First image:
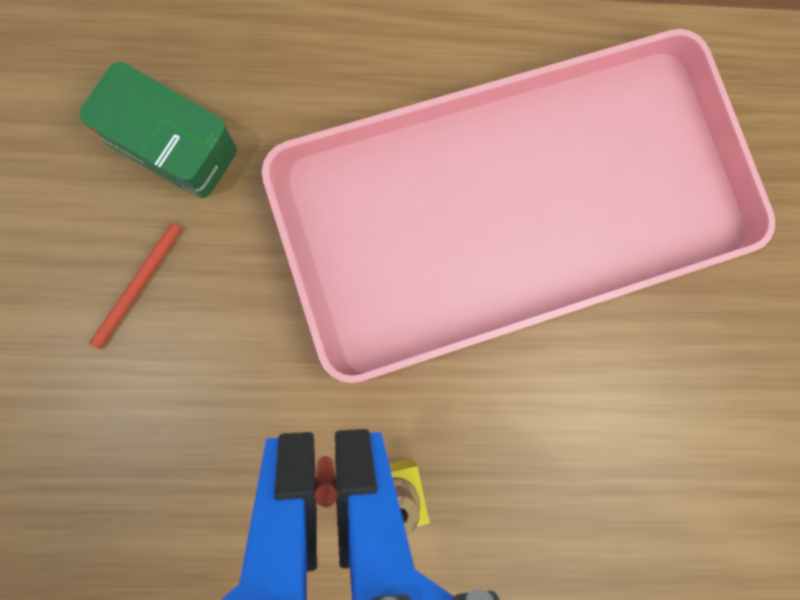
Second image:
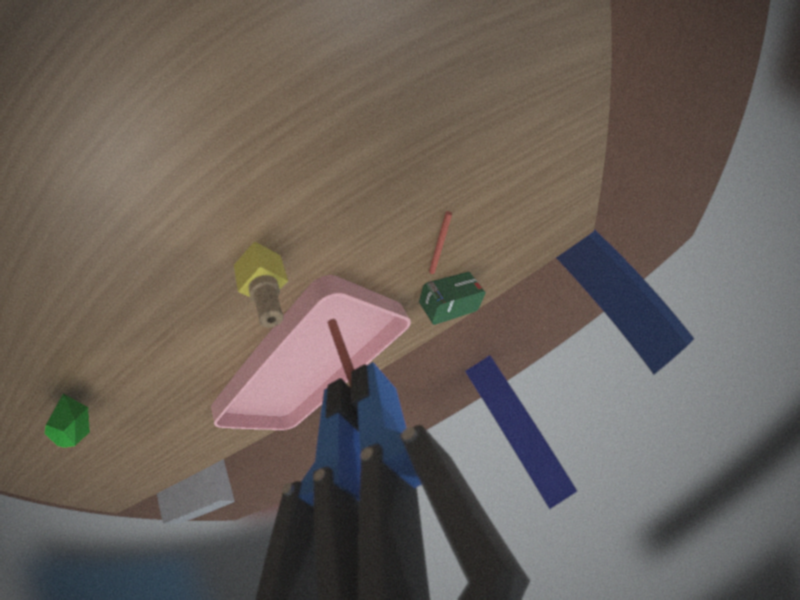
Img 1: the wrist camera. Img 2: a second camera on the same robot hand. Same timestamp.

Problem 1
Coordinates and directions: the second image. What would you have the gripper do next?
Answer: Tilt the gripped dowel's tail end 2° to the right, pivoting on its tip. Move the gripped dowel 28.0 mm to the left and 6.5 mm toward the viewer. Then slide it straight in.
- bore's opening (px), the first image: (400, 516)
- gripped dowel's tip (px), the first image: (325, 464)
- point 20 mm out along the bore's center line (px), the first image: (405, 532)
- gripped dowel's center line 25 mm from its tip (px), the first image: (325, 476)
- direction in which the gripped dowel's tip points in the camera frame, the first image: [-0.12, 0.13, 0.98]
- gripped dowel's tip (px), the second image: (331, 321)
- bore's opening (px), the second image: (271, 319)
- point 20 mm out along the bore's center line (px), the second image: (280, 352)
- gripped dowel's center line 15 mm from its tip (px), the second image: (340, 346)
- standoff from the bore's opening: 8.2 mm
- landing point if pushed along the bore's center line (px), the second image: (326, 309)
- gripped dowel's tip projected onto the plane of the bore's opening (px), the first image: (326, 460)
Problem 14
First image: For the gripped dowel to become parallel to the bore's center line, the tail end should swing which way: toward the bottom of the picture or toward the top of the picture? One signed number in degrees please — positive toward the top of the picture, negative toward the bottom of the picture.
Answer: -1
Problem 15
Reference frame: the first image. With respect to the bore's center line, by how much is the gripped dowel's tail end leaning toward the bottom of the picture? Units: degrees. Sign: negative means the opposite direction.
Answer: -1
